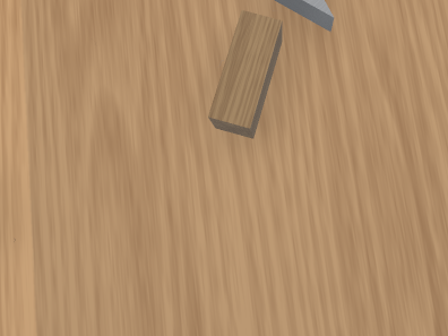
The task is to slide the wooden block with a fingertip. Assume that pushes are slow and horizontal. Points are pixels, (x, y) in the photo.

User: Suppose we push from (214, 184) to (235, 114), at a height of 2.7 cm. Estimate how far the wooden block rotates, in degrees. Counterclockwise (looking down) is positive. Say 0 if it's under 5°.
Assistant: 0
